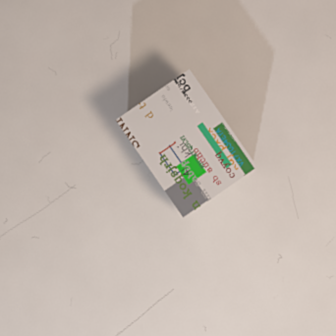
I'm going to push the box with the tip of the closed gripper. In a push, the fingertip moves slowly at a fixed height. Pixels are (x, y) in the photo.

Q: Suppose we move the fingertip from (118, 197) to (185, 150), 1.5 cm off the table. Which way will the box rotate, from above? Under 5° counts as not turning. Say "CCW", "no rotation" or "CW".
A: no rotation
